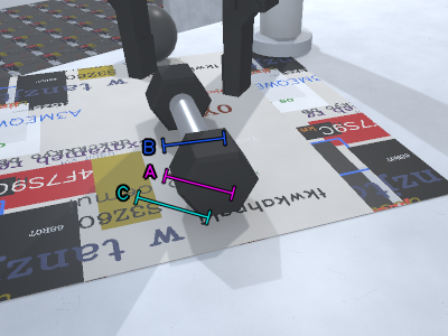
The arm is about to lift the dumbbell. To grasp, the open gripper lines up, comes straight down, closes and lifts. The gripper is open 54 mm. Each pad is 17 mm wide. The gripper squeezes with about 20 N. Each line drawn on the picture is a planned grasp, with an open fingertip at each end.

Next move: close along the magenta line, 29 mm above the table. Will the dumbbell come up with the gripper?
No.
